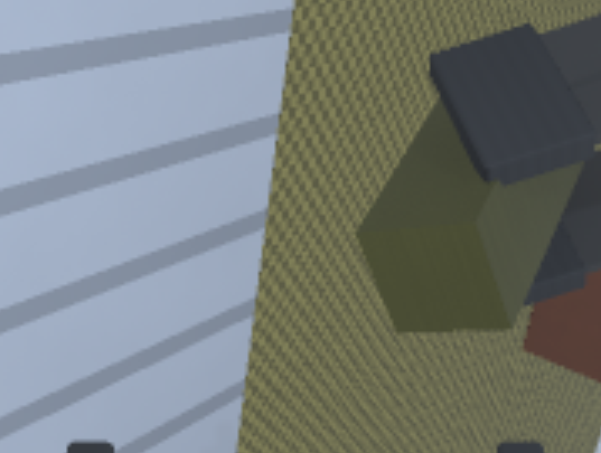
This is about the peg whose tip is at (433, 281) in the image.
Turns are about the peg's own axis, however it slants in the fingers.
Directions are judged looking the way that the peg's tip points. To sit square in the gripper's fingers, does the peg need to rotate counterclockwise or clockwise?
Counterclockwise

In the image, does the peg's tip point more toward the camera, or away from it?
Toward

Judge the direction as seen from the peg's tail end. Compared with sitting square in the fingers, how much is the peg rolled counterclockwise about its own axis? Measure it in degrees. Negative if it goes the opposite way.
-19
